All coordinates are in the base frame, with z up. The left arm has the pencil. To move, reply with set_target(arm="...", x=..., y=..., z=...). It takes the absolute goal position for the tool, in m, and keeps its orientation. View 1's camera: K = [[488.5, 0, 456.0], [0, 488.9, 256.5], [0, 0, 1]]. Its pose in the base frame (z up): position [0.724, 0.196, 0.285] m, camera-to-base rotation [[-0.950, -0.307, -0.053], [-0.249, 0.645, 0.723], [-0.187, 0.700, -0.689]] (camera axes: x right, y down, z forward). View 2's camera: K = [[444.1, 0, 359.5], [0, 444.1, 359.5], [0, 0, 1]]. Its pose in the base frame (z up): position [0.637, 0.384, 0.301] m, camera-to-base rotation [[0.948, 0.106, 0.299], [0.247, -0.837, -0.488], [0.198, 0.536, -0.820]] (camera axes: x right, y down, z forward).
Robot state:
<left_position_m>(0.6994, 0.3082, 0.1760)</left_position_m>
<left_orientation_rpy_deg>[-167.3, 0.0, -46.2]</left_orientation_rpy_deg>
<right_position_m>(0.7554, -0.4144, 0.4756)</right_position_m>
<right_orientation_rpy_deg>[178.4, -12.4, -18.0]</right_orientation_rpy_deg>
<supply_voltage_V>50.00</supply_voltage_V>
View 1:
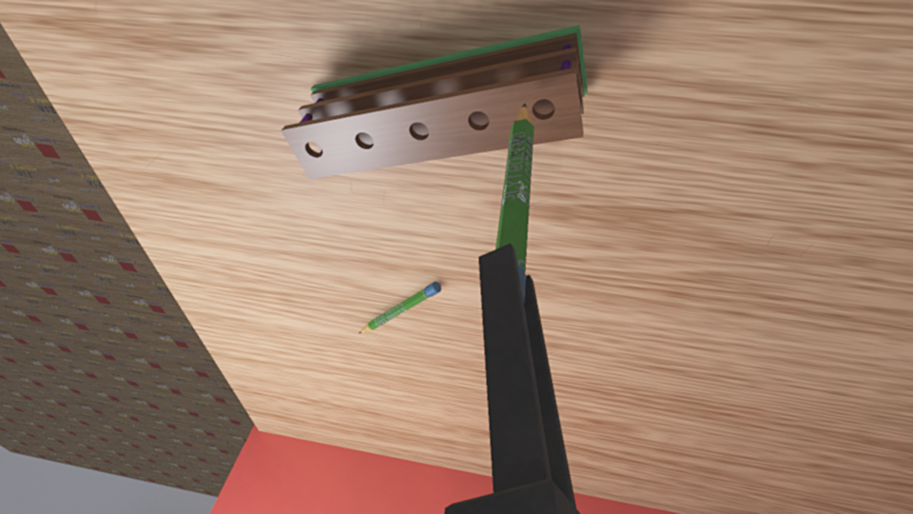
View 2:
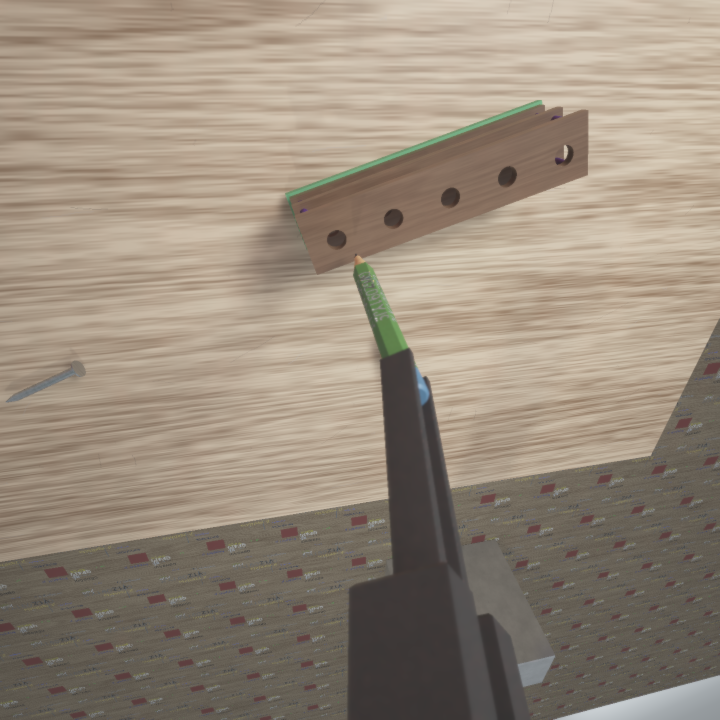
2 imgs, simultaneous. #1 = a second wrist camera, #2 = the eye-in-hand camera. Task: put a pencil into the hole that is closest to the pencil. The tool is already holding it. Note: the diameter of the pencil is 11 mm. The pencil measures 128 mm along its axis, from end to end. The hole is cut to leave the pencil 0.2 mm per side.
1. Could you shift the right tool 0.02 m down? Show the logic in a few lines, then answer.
Now at (0.7554, -0.4144, 0.4756)
Move by (0.0000, 0.0000, -0.0200)
x: 0.7554 + 0.0000 = 0.7554
y: -0.4144 + 0.0000 = -0.4144
z: 0.4756 - 0.0200 = 0.4556
Answer: set_target(arm="right", x=0.7554, y=-0.4144, z=0.4556)

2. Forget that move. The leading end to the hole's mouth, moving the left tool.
set_target(arm="left", x=0.6887, y=0.3119, z=0.1679)
